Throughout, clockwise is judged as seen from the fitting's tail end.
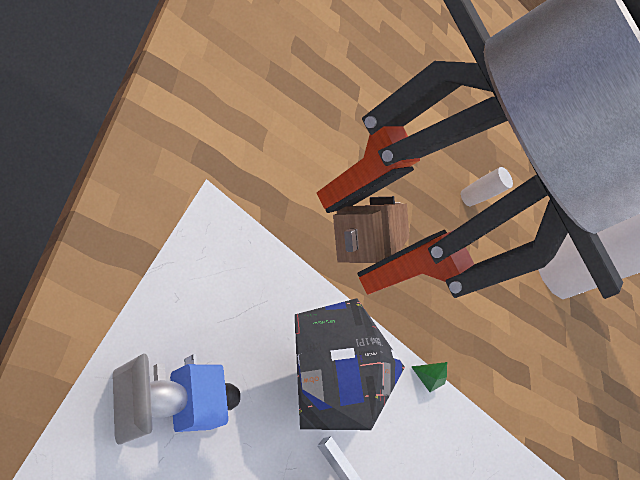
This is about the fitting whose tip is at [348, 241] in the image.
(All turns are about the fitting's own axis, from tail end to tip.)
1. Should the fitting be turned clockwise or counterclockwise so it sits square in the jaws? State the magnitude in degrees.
Clockwise, 26 deg
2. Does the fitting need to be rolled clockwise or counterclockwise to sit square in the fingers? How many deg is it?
Clockwise, 26 deg
